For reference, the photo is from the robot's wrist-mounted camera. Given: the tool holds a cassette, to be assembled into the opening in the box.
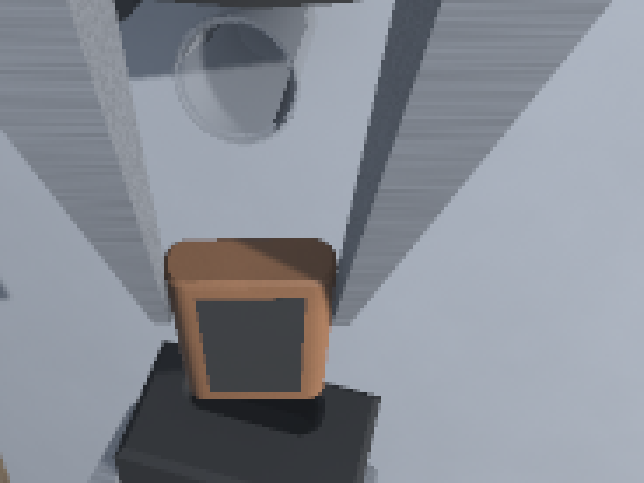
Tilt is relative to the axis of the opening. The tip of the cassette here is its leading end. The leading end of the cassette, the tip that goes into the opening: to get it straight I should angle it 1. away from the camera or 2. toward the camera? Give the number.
2

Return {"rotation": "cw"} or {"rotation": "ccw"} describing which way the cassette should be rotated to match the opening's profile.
{"rotation": "cw"}

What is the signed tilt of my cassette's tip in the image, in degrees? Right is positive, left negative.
4°

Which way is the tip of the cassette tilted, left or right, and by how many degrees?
Right, 4 degrees
